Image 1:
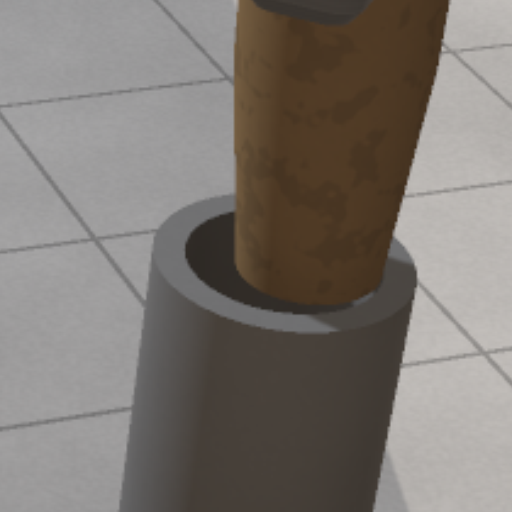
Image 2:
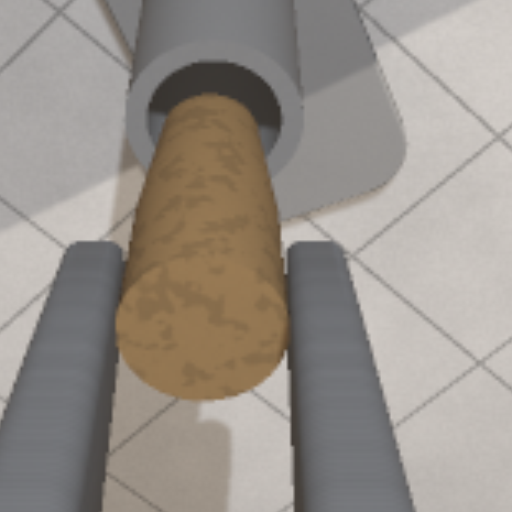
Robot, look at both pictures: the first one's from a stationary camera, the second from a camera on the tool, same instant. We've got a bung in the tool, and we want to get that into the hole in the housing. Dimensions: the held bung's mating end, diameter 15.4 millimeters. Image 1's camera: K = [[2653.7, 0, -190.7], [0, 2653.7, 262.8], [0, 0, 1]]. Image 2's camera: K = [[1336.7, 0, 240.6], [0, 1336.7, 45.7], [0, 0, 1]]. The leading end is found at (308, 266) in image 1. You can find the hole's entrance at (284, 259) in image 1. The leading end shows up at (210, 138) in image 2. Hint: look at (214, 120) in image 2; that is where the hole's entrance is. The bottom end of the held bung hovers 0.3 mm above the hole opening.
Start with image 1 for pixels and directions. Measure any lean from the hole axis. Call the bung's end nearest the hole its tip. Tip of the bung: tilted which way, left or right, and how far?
2° to the right
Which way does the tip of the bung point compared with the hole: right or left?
Right
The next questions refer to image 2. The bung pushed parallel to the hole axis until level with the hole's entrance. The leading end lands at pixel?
(210, 136)
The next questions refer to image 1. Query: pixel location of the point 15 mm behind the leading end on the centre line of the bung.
(329, 100)
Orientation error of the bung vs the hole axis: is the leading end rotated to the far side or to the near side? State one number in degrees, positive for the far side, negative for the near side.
-1
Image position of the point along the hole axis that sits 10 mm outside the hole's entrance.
(301, 152)
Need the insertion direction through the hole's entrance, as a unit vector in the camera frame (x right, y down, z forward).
[-0.04, 0.85, 0.53]
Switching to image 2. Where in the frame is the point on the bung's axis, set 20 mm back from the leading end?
(206, 228)
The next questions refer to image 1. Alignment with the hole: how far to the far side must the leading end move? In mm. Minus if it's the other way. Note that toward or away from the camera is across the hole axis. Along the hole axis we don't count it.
1
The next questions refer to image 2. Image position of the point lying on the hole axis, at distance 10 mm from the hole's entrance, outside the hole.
(212, 165)
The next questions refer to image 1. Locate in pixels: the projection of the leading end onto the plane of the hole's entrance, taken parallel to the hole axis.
(307, 270)
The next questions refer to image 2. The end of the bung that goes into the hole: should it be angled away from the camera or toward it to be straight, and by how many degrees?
Toward the camera, 2°
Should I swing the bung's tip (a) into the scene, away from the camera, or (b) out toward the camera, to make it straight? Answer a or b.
b
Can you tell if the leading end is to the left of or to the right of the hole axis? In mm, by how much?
0 mm
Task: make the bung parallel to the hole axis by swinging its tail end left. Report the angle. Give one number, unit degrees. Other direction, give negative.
0
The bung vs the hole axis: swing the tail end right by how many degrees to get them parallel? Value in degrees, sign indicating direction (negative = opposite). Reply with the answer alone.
0
